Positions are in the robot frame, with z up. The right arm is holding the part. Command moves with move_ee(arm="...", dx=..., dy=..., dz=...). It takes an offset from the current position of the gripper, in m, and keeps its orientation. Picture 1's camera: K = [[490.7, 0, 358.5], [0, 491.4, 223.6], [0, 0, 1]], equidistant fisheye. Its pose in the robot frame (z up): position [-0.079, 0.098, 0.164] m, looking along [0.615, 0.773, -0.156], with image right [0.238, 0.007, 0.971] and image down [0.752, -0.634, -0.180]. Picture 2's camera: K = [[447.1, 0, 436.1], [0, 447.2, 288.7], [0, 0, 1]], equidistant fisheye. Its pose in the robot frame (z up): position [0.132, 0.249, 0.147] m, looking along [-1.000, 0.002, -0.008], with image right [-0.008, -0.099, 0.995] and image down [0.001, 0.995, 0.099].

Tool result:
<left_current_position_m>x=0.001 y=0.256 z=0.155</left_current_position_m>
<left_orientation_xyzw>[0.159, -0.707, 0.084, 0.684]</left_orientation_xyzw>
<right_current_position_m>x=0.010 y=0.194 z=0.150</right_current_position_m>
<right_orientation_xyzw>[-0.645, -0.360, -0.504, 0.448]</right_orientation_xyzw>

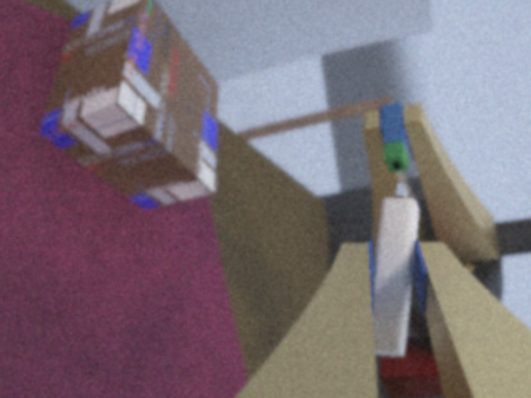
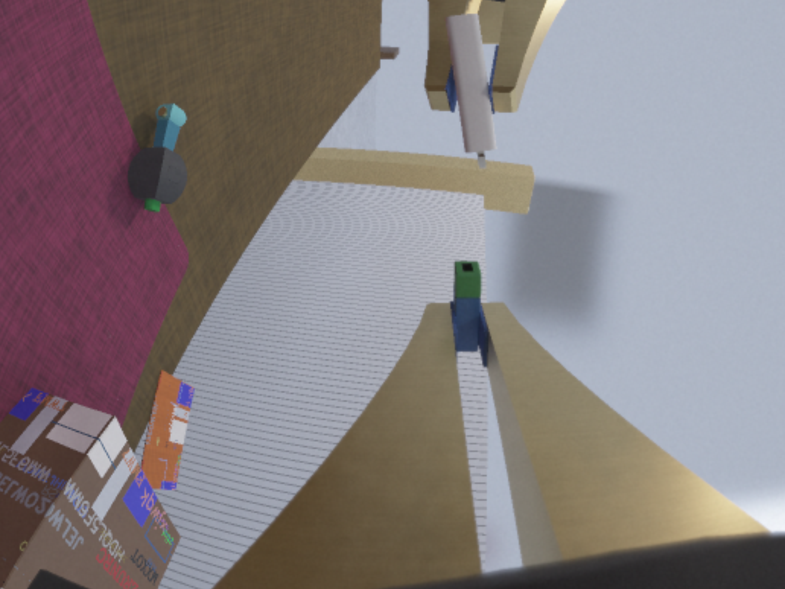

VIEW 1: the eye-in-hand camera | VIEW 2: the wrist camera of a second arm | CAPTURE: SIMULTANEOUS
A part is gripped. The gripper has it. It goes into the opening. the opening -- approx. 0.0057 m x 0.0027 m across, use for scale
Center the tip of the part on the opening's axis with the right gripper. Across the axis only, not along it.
move_ee(arm="right", dx=0.022, dy=0.011, dz=-0.005)

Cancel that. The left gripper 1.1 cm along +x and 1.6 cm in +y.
move_ee(arm="left", dx=0.011, dy=0.016, dz=0.000)
